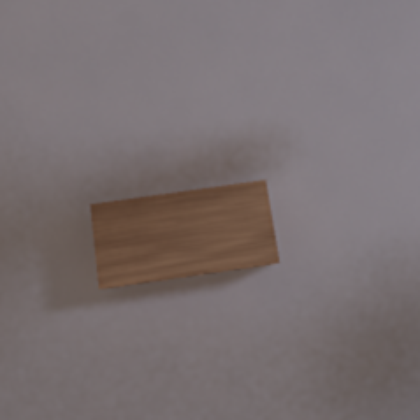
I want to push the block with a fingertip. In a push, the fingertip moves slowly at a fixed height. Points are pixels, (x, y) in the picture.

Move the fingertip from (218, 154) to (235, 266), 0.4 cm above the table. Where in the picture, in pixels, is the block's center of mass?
(184, 235)

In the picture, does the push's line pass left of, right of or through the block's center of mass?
Right of it

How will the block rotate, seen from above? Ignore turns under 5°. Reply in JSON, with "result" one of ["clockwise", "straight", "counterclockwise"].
{"result": "clockwise"}
